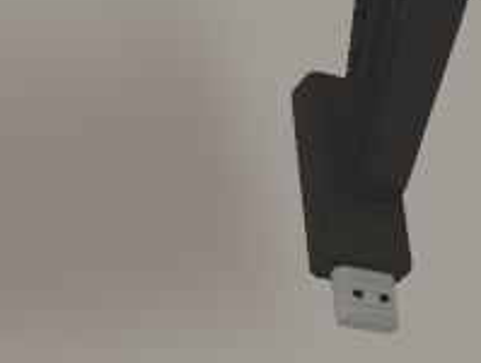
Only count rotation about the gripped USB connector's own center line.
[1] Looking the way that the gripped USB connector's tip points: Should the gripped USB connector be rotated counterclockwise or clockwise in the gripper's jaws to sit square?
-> Clockwise
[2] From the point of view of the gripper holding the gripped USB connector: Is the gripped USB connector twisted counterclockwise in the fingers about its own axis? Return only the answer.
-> Yes
